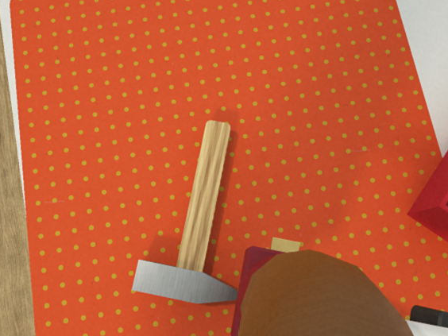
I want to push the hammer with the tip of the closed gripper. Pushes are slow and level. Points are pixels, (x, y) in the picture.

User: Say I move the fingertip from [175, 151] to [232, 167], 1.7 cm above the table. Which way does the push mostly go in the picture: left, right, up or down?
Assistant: right

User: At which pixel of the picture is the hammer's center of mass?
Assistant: [184, 275]

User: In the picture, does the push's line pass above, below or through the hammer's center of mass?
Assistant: Above it

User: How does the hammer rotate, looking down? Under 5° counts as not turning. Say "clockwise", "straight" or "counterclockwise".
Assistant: clockwise
